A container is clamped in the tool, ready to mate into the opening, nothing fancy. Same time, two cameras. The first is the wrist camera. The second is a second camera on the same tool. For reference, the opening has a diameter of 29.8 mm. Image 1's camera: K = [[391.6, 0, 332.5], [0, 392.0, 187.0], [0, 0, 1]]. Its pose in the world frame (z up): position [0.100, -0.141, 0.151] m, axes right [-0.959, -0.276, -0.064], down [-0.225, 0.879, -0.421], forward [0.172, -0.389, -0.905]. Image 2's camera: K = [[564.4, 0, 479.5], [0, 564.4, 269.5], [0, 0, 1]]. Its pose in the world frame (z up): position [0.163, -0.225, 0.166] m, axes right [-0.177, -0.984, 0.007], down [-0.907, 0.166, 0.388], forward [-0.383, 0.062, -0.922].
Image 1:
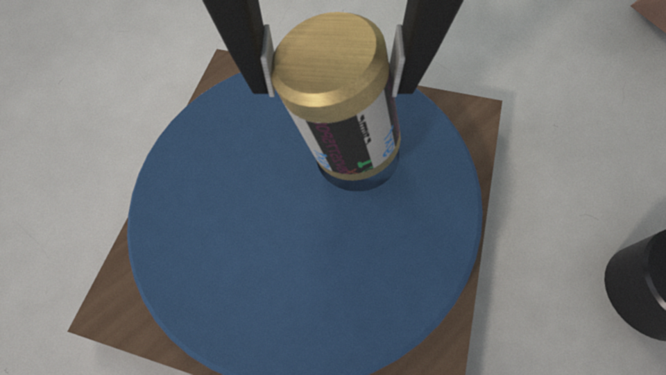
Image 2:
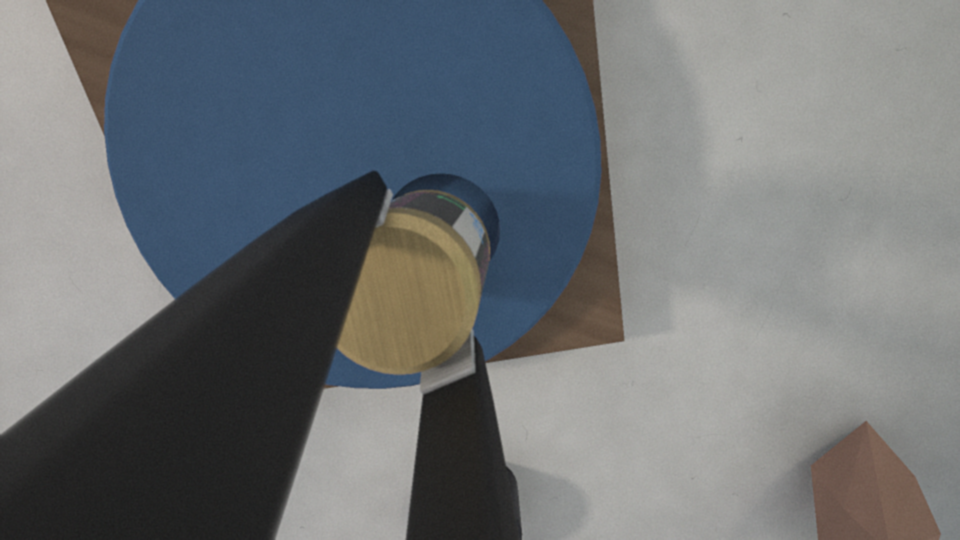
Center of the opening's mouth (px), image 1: [357, 153]
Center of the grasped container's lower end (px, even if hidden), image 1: [357, 143]
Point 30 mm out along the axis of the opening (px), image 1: [356, 101]
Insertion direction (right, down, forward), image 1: [0.06, 0.42, 0.90]
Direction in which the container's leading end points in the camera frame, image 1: [0.24, 0.41, 0.88]
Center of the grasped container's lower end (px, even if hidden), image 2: [430, 248]
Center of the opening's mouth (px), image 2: [442, 230]
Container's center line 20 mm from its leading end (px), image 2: [416, 268]
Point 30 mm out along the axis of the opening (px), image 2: [434, 277]
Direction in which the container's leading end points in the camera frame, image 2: [0.07, -0.24, 0.97]
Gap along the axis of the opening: 10.5 mm
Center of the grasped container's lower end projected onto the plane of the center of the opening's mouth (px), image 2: [433, 234]
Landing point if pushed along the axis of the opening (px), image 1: [357, 159]

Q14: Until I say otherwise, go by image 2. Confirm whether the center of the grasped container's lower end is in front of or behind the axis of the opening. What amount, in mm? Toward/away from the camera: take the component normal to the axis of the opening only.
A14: 1.4 mm behind

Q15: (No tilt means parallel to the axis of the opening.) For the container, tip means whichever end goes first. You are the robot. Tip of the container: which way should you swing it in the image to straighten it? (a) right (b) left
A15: b

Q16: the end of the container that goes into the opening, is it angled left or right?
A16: right

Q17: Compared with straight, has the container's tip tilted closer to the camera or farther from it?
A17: Farther from the camera.
